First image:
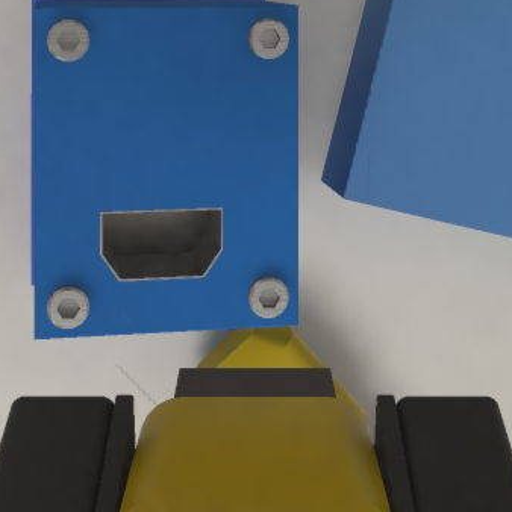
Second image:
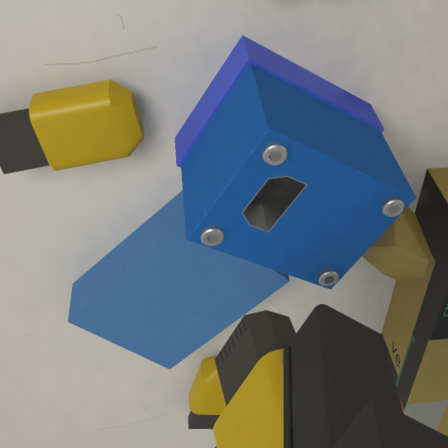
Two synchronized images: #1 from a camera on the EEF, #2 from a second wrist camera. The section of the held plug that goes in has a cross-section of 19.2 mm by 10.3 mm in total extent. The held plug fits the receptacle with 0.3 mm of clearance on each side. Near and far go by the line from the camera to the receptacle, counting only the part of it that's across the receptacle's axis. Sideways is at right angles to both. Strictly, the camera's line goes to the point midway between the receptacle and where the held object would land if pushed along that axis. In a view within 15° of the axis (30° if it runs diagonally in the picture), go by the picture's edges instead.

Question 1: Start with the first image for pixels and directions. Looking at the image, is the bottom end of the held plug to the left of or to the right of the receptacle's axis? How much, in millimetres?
right, 2.9 mm
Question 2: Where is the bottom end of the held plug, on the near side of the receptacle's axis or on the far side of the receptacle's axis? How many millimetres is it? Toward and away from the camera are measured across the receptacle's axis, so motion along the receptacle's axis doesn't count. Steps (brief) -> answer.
The first image: tip at (255, 408), receptacle at (161, 244)
The second image: tip at (248, 341), receptacle at (271, 202)
Let g be the gap along the axis, d the offset away from the first image's camera, and s the offset to the right in the first image
s ≈ 2.9 mm
In the first image it looks 23.4 mm out along the axis: 0.25 g + 0.97 d - 0.03 s = 23.4
In the second image it looks 29.4 mm out along the axis: 0.67 g - 0.27 d + 0.7 s = 29.4
Solving: g = 45.8 mm, d = 12.4 mm
So: far side, 12.4 mm
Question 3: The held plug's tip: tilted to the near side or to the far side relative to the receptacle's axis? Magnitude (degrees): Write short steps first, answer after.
Tip at (255, 408)
20 mm back along its center line: (255, 476)
If it were straight, that would be at (286, 477)
The difference has a component of 13.9 px to the near side
At about 8.81 px/mm, that's 13.9 / 8.81 = 1.6 mm
Its tail end leans asin(1.6 / 20) = 5° that way, so its tip points to the far side
So: far side, 5°
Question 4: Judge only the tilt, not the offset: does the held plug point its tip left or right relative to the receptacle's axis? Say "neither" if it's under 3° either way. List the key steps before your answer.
Tip at (255, 408)
20 mm back along its center line: (255, 476)
If it were straight, that would be at (286, 477)
The difference has a component of 29.1 px left
At about 9.25 px/mm, that's 29.1 / 9.25 = 3.1 mm
Its tail end leans asin(3.1 / 20) = 9° that way, so its tip points right
So: right
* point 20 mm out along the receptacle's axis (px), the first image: (174, 276)
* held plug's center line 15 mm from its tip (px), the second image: (265, 393)
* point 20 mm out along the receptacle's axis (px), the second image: (283, 251)
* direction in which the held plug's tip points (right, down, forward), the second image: [-0.28, -0.46, 0.85]
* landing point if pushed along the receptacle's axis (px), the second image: (227, 208)
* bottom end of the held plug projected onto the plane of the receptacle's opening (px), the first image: (206, 303)
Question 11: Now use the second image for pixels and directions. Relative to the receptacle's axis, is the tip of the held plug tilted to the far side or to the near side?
far side
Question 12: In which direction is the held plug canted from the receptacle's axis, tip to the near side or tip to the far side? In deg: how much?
far side, 7°
